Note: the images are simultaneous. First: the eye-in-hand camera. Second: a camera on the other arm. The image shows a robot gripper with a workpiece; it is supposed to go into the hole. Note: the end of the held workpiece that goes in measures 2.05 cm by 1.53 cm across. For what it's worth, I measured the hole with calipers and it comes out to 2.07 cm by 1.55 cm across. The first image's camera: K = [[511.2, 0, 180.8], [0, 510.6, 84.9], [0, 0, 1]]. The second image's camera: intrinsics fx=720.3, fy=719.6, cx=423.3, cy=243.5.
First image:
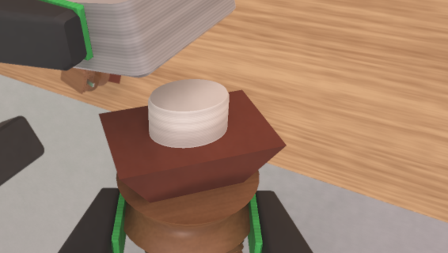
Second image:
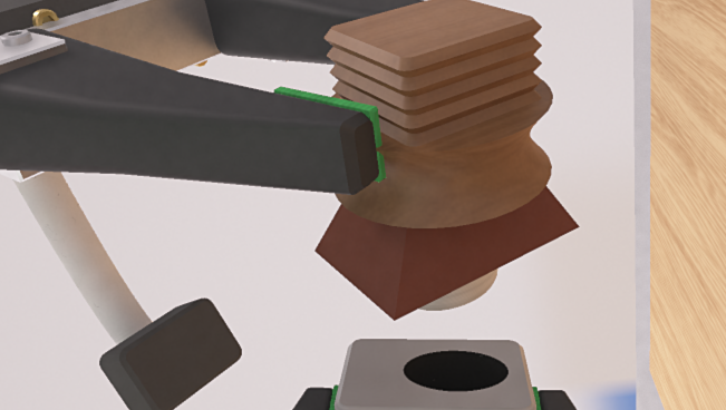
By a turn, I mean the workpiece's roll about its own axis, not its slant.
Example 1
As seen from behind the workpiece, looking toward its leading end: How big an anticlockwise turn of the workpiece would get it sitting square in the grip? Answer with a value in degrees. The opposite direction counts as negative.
+18.8
